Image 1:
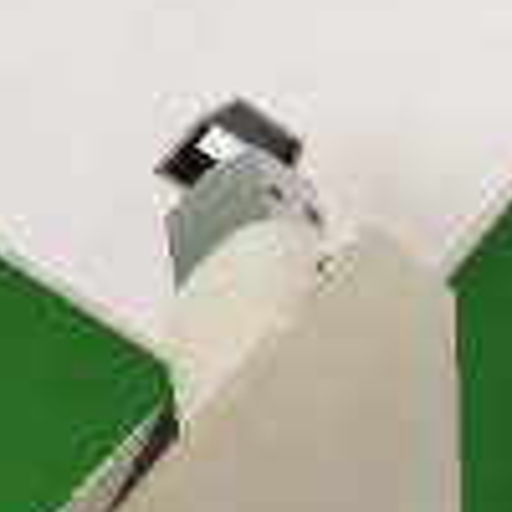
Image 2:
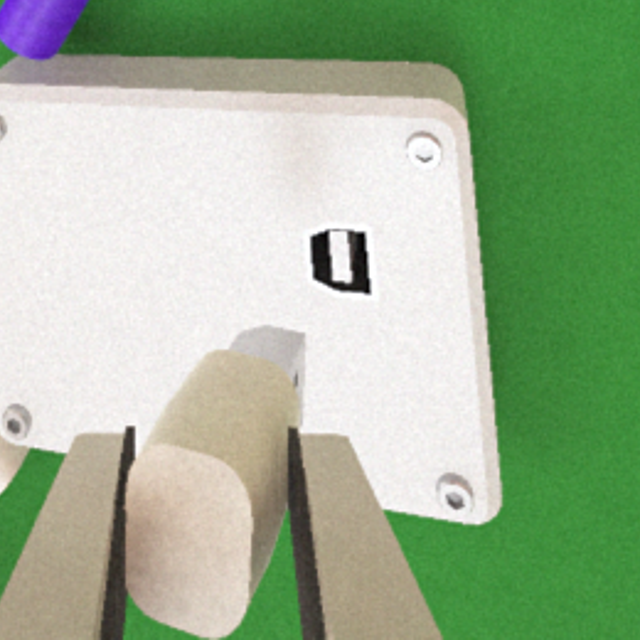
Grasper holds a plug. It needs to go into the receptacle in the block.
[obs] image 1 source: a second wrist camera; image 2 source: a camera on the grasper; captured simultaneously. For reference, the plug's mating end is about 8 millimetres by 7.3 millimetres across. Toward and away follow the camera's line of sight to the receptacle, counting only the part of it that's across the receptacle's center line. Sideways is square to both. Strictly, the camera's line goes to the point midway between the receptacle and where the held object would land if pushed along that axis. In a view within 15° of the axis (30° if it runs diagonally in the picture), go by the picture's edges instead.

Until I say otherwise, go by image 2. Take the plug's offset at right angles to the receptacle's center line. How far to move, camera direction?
1.5 mm toward the camera.
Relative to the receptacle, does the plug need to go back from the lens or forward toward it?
Forward toward the lens, 1.5 mm.
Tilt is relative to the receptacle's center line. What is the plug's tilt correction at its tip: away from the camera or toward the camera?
The tip needs 17° toward the camera.
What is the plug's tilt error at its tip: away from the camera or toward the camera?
The tip is off by 17° away from the camera.
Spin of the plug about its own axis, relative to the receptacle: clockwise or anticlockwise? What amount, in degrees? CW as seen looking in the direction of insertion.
clockwise, 5°
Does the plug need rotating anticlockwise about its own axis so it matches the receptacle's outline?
yes
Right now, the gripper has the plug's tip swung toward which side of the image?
Right
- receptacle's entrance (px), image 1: (237, 161)
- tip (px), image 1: (246, 200)
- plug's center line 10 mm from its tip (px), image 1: (264, 281)
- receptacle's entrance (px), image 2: (339, 260)
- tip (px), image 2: (271, 368)
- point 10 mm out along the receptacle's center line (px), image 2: (331, 315)
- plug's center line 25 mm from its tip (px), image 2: (202, 504)
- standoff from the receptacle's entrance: 18.8 mm
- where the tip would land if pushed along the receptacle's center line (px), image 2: (297, 256)
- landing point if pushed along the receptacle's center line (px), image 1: (280, 109)
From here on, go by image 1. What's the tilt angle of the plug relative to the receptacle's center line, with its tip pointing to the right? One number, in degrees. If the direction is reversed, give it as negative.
-17
